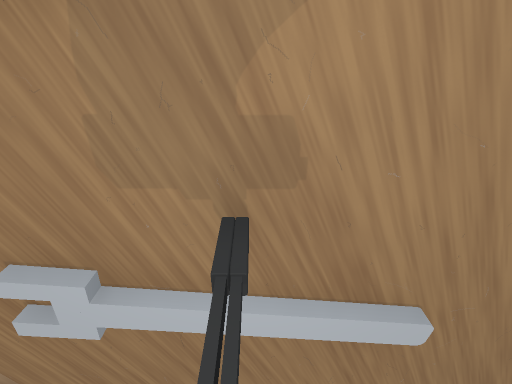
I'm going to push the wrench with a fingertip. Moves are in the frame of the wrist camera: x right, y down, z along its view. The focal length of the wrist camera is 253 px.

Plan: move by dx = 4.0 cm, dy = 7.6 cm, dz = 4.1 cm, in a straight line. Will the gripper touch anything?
Yes
